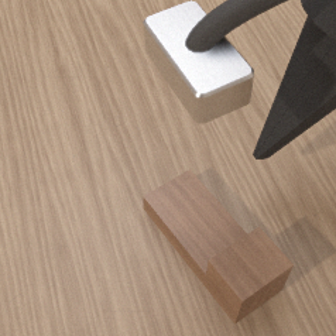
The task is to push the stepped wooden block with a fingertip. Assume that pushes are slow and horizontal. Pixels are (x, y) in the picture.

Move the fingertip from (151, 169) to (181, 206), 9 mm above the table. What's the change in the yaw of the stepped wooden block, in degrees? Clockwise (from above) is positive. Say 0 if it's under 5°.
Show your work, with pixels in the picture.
In the picture, it goes mostly down.
The center of mass is at (220, 248).
The push's line passes through the center of mass.
Pushing down, through the center of mass, slides it with almost no turn.
Answer: 0
